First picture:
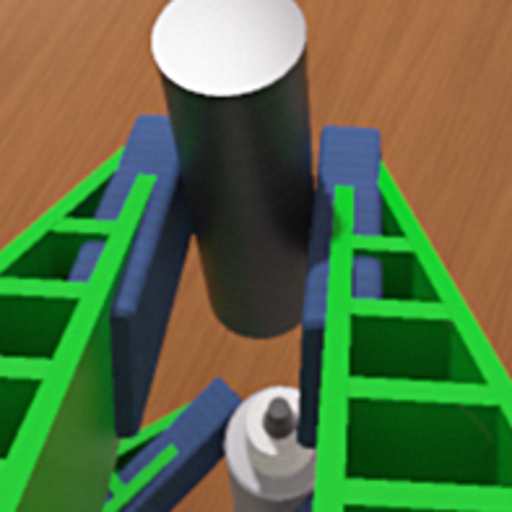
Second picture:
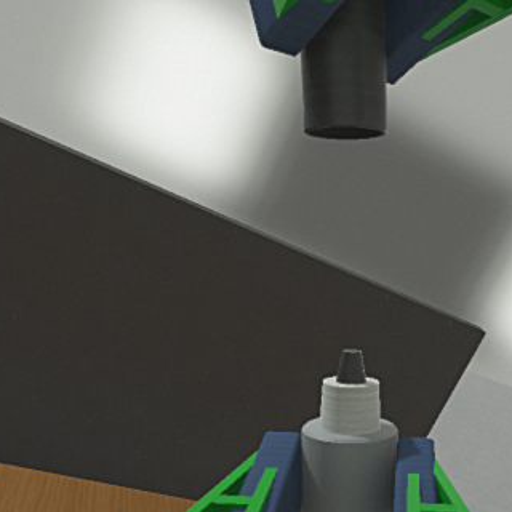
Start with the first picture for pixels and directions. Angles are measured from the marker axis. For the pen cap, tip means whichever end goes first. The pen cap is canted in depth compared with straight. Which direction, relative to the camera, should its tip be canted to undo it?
Away from the camera

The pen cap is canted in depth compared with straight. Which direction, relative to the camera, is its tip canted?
Toward the camera

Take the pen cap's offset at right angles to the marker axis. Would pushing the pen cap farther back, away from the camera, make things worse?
Yes

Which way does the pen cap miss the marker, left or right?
left

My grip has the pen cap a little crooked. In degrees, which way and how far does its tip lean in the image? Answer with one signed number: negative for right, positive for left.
-2°

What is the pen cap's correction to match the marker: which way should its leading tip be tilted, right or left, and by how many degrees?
Left, 2 degrees

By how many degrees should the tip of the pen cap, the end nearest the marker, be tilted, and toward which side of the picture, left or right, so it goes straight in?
2° to the left
